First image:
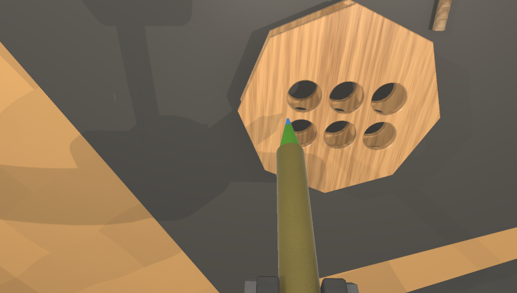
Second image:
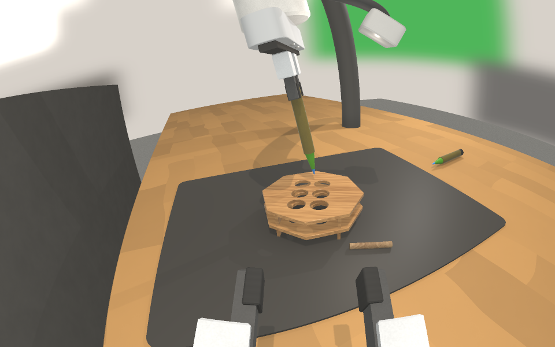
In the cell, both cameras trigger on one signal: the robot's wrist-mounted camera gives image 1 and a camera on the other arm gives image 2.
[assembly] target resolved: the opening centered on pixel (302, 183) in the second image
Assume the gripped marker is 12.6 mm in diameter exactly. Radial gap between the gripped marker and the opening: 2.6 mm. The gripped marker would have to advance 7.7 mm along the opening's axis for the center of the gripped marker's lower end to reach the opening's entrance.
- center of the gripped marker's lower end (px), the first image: [287, 119]
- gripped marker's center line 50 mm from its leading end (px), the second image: [304, 131]
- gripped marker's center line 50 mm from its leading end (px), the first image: [292, 193]
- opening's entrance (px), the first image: [300, 134]
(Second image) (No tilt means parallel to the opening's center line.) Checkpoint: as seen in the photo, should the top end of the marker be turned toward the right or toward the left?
right
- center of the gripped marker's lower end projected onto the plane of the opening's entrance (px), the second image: [314, 180]
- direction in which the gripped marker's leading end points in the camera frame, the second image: [0.25, 0.90, 0.36]
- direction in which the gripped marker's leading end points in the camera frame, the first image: [0.04, -0.66, 0.75]
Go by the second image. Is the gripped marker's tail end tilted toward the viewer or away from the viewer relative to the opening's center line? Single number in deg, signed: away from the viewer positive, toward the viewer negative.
1.1
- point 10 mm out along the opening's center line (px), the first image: [302, 143]
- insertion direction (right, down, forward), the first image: [0.04, -0.52, 0.85]
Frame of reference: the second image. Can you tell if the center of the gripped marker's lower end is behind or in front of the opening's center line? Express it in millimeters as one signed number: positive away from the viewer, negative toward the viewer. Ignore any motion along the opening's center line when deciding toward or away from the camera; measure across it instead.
6.6
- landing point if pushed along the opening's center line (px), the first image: [287, 112]
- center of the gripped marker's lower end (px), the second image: [314, 174]
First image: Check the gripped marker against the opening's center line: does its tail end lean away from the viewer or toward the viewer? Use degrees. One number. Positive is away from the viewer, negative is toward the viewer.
9.8
